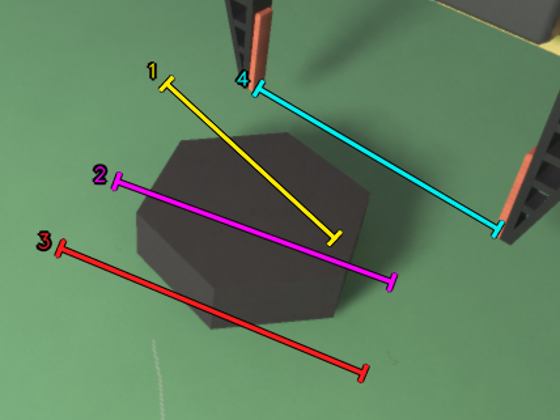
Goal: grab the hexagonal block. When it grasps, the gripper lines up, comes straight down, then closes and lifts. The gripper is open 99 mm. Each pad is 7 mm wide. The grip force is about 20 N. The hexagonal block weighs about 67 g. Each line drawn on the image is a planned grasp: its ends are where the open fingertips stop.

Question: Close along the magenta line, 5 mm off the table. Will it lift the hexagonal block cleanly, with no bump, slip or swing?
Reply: Yes.
